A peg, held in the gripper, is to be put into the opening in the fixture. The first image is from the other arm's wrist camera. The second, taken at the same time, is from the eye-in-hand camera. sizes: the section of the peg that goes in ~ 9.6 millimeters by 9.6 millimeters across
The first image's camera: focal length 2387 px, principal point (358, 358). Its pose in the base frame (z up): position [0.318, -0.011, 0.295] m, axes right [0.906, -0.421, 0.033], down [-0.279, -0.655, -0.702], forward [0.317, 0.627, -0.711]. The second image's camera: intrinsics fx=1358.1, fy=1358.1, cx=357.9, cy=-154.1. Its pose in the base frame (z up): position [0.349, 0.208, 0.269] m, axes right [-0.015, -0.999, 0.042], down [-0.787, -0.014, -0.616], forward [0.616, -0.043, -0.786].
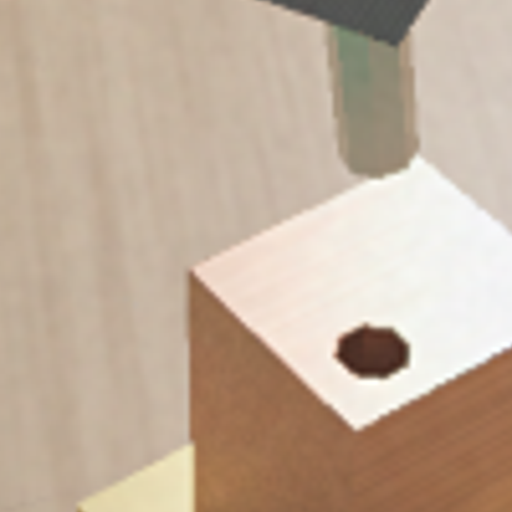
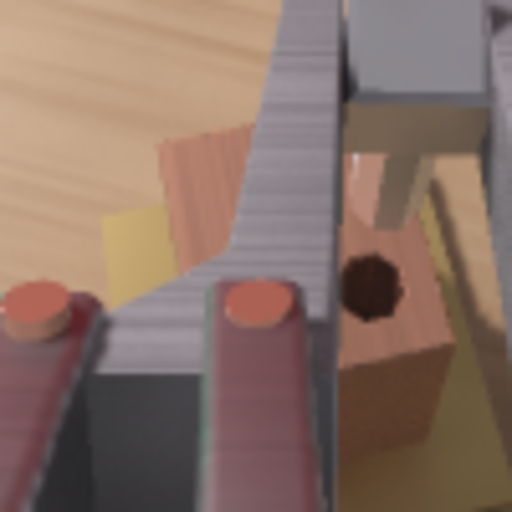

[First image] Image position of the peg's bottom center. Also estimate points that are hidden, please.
(379, 156)

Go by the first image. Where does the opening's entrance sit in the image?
(373, 351)

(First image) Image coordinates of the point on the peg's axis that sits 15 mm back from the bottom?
(371, 67)

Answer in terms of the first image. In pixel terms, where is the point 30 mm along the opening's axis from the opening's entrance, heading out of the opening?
(381, 188)

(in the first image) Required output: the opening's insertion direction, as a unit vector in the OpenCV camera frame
[-0.03, 0.70, 0.71]

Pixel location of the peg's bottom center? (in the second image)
(386, 195)

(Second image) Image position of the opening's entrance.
(370, 286)

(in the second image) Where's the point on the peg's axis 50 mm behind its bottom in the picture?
(416, 49)

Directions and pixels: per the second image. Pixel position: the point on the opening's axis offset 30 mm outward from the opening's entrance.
(381, 208)

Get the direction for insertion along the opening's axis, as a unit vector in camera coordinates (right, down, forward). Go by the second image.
[-0.04, 0.62, 0.79]

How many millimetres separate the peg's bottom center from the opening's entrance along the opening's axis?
36 mm

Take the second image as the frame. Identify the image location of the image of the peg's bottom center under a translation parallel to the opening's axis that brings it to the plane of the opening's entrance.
(372, 291)

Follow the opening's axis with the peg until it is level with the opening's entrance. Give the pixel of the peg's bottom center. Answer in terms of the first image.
(369, 354)

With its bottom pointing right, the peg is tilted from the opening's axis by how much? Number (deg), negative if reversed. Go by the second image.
-1.2

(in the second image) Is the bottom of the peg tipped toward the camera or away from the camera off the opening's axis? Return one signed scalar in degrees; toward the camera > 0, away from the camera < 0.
-6.6

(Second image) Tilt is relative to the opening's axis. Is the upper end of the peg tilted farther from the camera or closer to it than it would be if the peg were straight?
closer
